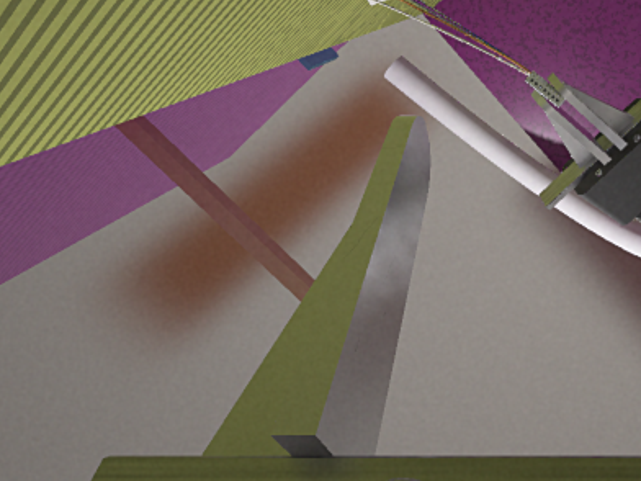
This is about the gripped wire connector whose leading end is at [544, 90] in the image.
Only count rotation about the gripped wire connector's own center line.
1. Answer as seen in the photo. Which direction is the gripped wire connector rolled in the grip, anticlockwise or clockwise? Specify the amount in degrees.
8° anticlockwise

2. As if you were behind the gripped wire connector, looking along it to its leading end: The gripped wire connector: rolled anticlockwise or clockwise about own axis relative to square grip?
Clockwise

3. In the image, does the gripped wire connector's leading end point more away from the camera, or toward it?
Toward

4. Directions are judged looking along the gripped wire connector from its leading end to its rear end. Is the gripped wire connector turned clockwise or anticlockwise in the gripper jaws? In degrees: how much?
8° anticlockwise
